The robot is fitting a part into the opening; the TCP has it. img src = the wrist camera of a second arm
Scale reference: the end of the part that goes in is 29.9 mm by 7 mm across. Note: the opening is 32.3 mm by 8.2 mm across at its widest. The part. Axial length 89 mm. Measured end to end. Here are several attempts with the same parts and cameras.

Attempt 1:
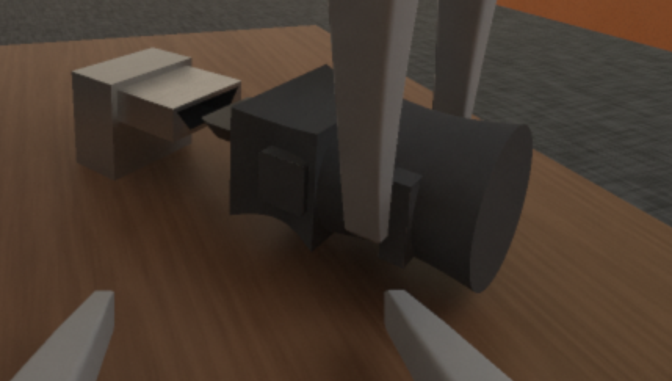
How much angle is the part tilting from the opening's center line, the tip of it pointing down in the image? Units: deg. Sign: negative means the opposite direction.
0
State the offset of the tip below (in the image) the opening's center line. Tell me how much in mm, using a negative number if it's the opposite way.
0.0
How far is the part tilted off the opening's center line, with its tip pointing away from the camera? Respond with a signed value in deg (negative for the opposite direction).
0
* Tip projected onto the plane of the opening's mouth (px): (209, 109)

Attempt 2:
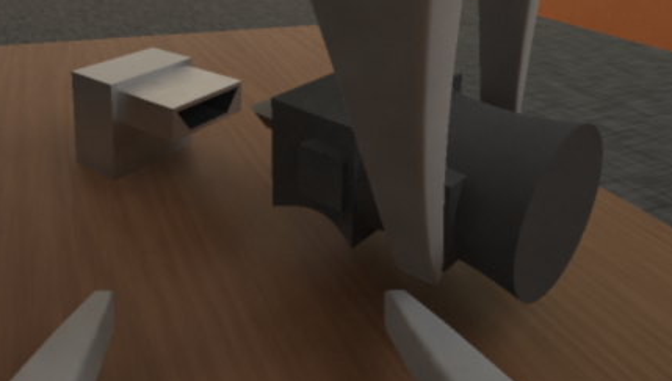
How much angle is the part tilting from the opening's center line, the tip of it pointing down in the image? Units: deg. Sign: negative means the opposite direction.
-3
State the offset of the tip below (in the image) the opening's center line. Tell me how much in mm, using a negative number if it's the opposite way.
-8.4
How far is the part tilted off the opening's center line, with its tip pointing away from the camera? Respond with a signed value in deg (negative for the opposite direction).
8
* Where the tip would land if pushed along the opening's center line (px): (226, 89)

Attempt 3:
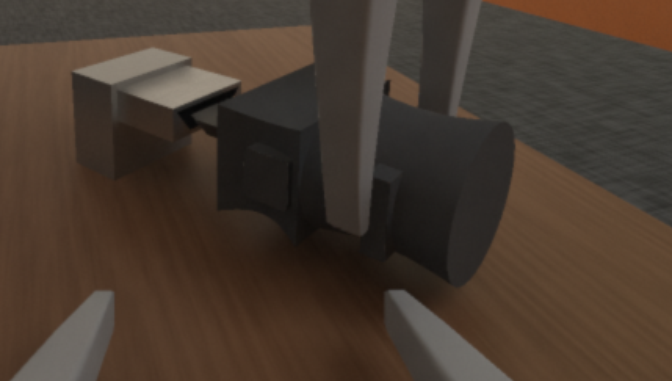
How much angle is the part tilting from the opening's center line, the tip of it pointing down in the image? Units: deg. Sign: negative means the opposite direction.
0
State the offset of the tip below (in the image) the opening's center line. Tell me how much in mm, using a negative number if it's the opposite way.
0.3
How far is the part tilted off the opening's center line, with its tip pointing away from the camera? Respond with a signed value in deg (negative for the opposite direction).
0
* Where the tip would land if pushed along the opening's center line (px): (209, 110)

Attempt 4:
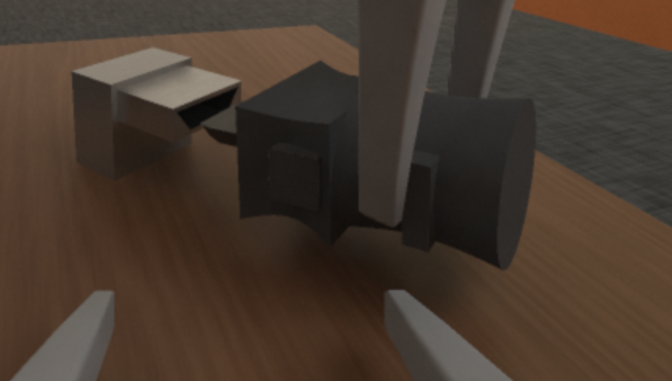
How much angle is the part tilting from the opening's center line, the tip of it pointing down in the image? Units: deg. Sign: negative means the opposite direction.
6
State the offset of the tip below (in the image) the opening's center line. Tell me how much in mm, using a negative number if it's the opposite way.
1.8
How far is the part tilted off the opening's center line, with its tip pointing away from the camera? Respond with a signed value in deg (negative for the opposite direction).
-2
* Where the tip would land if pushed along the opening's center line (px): (201, 112)

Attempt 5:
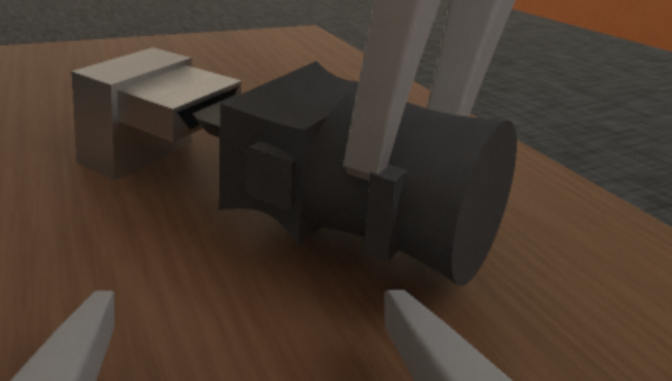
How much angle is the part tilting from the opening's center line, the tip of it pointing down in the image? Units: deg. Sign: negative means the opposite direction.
0
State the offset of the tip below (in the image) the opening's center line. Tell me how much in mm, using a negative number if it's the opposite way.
-0.2
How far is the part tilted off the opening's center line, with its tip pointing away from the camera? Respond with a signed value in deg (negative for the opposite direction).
0
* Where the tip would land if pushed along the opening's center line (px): (209, 109)

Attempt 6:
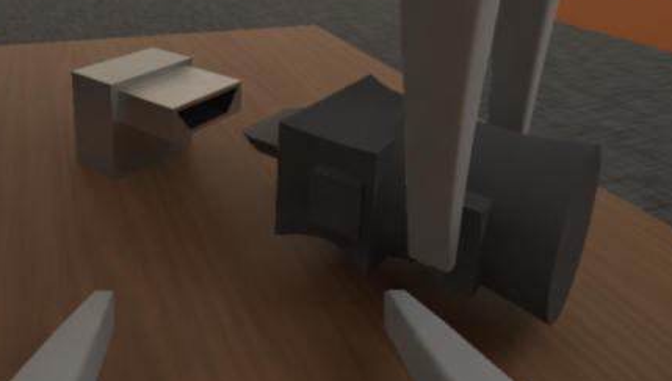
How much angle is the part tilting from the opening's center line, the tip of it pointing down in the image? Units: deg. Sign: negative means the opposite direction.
0
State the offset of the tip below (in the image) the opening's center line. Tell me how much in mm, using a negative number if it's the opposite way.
-0.2
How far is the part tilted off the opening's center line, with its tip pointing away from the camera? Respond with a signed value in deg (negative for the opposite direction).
0
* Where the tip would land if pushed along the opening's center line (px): (210, 109)

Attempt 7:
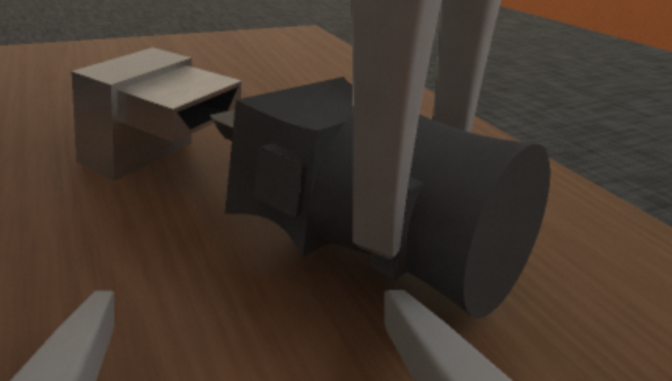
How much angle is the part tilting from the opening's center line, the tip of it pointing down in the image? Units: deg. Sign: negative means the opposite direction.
-3
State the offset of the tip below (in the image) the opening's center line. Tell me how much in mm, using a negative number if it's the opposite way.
-0.2
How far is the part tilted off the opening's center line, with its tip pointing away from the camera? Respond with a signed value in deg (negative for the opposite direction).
5
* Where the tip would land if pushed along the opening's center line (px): (208, 109)

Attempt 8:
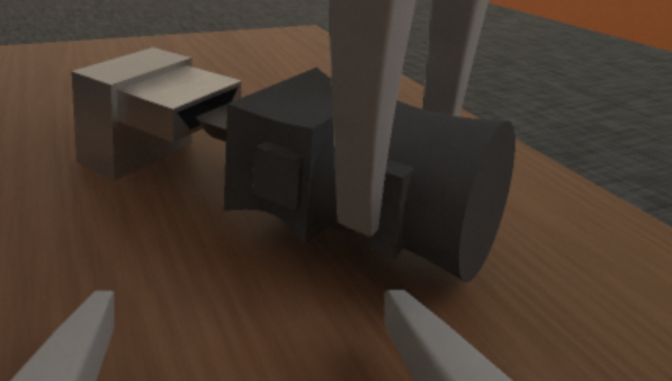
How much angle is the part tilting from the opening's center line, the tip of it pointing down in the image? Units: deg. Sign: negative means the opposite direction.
1
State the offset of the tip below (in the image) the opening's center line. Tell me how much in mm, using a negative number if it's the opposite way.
1.0
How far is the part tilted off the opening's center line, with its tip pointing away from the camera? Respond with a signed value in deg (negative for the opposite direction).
-2
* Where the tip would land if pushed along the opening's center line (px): (212, 113)
